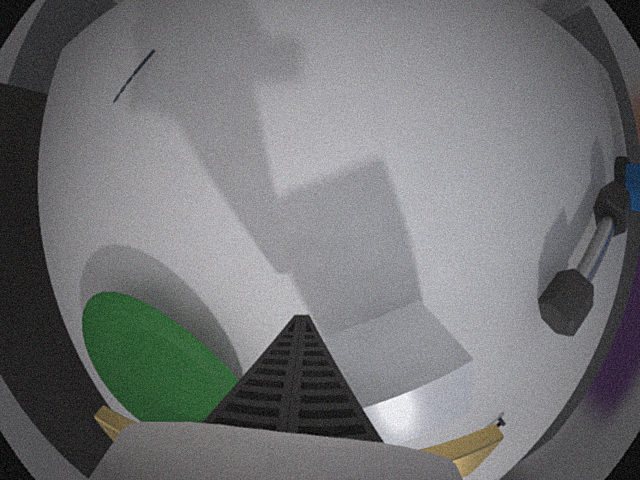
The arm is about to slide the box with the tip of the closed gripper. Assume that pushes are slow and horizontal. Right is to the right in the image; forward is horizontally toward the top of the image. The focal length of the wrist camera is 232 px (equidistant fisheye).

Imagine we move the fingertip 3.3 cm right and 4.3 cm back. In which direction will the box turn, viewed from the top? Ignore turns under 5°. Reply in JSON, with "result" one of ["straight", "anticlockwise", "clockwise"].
{"result": "anticlockwise"}

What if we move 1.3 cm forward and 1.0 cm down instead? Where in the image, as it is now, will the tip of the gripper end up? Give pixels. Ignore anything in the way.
(301, 293)

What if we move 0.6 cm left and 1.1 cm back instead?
(292, 340)

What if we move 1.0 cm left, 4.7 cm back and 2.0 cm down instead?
(291, 365)

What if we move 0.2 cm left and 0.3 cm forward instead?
(299, 319)

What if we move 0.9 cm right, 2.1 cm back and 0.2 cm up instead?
(319, 356)
